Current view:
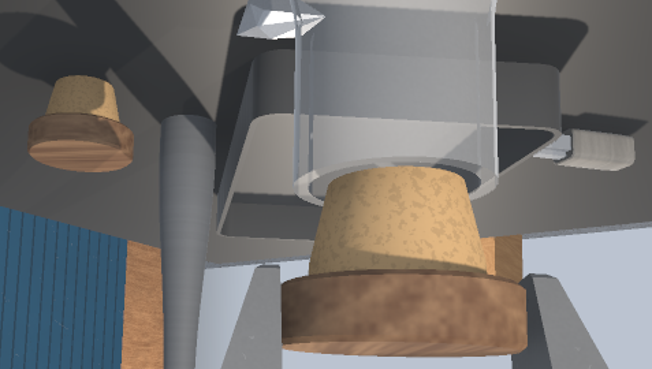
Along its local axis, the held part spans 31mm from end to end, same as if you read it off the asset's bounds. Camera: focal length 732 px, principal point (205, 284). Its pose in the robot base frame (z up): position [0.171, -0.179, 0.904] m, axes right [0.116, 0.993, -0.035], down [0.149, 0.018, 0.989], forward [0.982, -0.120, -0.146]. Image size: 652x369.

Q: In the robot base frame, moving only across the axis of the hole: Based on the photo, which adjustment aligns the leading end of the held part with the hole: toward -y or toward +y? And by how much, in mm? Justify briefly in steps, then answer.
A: Move to the right ≈ -0.5 mm, along [-0.13, 0.99, 0.00]
Move further from the camera ≈ 1.5 mm, along [0.99, 0.13, 0.00]
y: -0.5 × 0.99 + 1.5 × 0.13 = -0.3 mm
=> -y, 0.3 mm
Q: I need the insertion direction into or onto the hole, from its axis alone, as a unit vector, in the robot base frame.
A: [0.00, 0.00, -1.00]
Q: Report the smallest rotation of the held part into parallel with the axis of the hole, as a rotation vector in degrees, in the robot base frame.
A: [0, 0, 0]
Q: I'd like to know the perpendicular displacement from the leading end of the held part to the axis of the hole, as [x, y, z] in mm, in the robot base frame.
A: [1.5, -0.3, 0.0]
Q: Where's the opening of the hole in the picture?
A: (392, 188)
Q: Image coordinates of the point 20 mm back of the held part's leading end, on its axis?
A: (395, 292)
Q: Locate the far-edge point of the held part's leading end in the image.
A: (394, 203)
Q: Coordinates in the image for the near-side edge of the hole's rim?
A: (392, 162)
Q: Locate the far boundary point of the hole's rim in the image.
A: (392, 208)
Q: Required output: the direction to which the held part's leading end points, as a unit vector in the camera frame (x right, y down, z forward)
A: [0.04, -0.99, 0.15]
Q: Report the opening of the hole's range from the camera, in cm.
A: 14.4 cm
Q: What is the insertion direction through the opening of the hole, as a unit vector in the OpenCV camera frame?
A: [0.04, -0.99, 0.15]
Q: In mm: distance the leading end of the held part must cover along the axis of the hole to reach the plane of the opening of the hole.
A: 0.1 mm
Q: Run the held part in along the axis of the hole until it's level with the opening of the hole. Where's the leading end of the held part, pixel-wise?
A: (394, 185)
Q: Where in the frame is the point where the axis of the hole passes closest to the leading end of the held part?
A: (392, 188)
